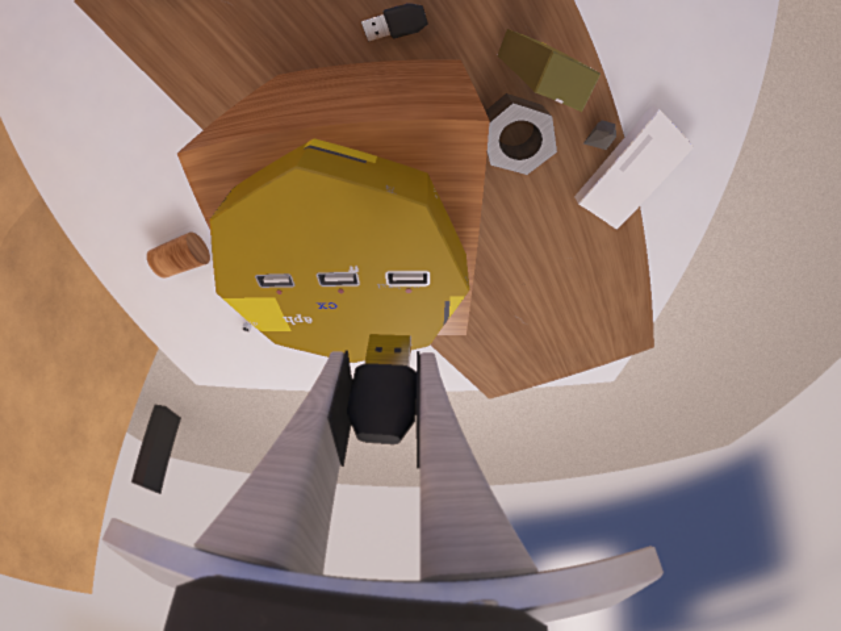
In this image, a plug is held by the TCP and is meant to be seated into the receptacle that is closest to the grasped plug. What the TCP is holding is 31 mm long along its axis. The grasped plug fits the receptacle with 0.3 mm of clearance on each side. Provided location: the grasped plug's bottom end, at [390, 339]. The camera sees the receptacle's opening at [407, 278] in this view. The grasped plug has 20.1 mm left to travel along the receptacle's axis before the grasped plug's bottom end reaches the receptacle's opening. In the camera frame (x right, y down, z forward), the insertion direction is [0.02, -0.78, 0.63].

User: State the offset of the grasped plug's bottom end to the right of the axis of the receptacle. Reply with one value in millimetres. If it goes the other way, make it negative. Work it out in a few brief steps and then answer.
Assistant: Tip at [390, 339], receptacle at [407, 278]
Gap along the axis ≈ 20.1 mm
Pushed straight in, it lands at [395, 288]
Its miss has a component of 11.6 px left
Scale that way ≈ 3.12 px/mm
Offset = 11.6 / 3.12 = 3.7 mm
Answer: -3.7
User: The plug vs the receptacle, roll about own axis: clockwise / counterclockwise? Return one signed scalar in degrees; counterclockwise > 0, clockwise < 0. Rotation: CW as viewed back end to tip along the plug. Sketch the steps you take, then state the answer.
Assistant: Across its tip, its midline runs from [370, 338] to [411, 340]
Matched to the receptacle, that would run from [370, 338] to [411, 339]
So it's rolled about 1° clockwise
Answer: -1
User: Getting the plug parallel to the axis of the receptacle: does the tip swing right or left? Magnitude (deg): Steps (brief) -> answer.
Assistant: Tip at [390, 339]
30 mm back along its center line: [378, 434]
If it were straight, that would be at [383, 438]
The difference has a component of 4.4 px left
At about 4.11 px/mm, that's 4.4 / 4.11 = 1.1 mm
Its back end leans asin(1.1 / 30) = 2° that way, so its tip points right
Answer: 2° left
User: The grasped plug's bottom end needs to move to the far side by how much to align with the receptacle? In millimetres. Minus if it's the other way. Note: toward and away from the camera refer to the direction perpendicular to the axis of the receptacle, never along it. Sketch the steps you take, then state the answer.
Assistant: Tip at [390, 339], receptacle at [407, 278]
Gap along the axis ≈ 20.1 mm
Pushed straight in, it lands at [395, 288]
Its miss has a component of 10.7 px to the far side
Scale that way ≈ 2.17 px/mm
Offset = 10.7 / 2.17 = 4.9 mm
Answer: -4.9
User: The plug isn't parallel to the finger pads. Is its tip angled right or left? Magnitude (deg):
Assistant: 3° right
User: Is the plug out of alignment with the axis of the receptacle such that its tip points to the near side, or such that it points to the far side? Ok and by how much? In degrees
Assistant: 5° to the far side
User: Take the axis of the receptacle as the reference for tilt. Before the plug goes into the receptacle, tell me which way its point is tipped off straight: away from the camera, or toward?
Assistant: Away
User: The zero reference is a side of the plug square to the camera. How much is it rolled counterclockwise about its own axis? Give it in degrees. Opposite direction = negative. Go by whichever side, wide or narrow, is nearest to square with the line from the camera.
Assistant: +8
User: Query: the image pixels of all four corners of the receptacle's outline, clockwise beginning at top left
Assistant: [387, 272], [427, 272], [428, 284], [388, 284]
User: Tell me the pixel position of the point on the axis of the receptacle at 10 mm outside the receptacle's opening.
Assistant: [406, 302]
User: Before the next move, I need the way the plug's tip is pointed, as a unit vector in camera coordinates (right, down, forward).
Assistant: [0.05, -0.72, 0.69]
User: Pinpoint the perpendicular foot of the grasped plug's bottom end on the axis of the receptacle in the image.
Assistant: [404, 330]
